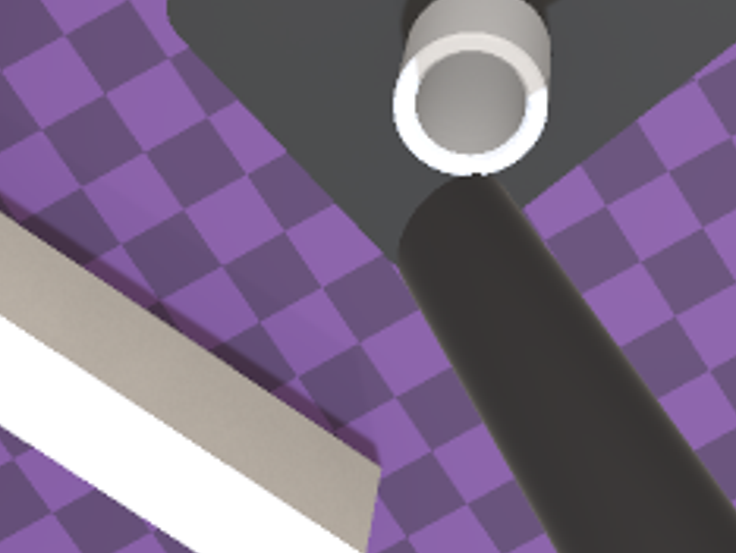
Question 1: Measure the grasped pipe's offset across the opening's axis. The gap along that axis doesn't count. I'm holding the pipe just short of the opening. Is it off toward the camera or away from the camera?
It's off away from the camera.
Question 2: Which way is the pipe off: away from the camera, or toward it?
away
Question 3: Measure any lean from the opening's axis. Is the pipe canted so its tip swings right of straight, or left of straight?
Left
